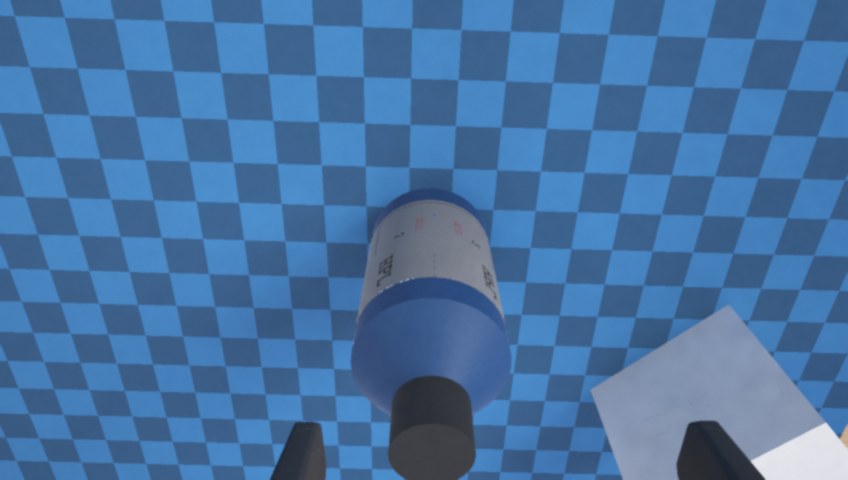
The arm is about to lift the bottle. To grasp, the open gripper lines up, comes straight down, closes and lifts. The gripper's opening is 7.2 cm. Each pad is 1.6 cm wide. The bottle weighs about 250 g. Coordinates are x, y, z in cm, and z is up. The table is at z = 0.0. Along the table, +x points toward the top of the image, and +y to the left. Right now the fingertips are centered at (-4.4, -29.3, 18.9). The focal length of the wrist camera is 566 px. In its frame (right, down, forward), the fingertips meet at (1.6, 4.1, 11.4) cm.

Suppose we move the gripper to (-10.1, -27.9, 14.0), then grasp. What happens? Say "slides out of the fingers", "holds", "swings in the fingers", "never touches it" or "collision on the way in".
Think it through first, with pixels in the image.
Open fingertips: (322, 448) and (543, 447)
Their height above the table: 14.0 cm
Way in: clear.
The fingers overlap it by 0.4 cm from their tips.
Width at the pads: 2.7 cm
Once gripped, the pads press on it head-on.
Weight: about 250 g
Center of mass: (430, 303), 0.2 cm horizontally from the middle of where it's gripped
The pads can hold that.
Answer: holds
